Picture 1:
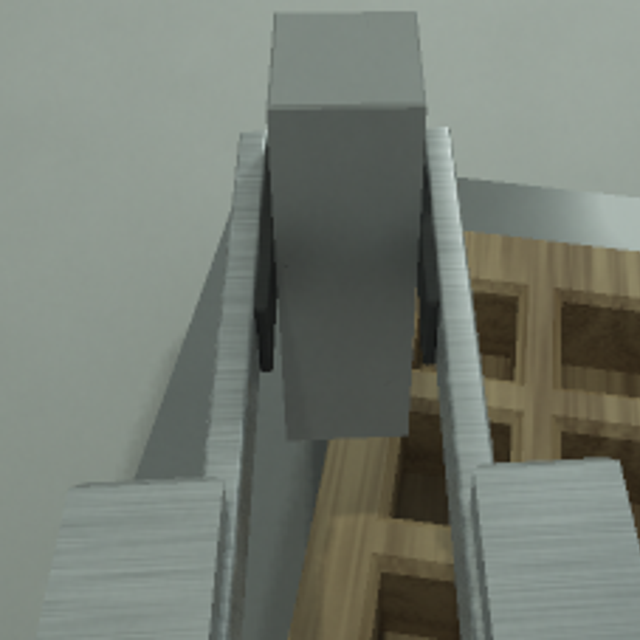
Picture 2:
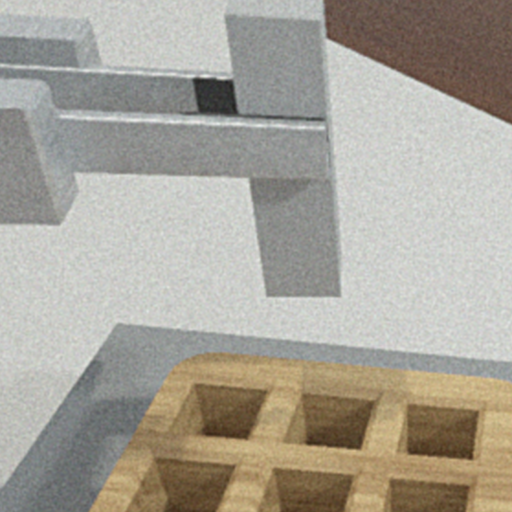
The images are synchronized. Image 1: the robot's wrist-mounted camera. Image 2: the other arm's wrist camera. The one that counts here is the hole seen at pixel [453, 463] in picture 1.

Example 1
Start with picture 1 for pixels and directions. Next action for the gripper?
Twist the held workpiece 11° clockwise, as seen from its top. Move the held workpiece 19 mm right and 6 mm away from the camera. Then push it straight in.
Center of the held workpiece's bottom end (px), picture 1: x=347, y=385
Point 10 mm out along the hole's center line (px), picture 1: x=457, y=431
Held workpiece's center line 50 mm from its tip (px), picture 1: x=346, y=156
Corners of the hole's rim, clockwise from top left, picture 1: x=404, y=404, x=513, y=418, x=507, y=528, x=389, y=511
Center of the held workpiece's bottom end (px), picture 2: x=305, y=278
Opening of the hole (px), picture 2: x=329, y=415
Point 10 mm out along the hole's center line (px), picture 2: x=327, y=387
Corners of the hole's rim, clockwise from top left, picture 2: x=300, y=387, x=374, y=395, x=360, y=445, x=281, y=437
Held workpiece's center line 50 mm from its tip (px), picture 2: x=284, y=84
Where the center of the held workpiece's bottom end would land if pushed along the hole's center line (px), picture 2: x=315, y=371
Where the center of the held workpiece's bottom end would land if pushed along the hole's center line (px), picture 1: x=347, y=492
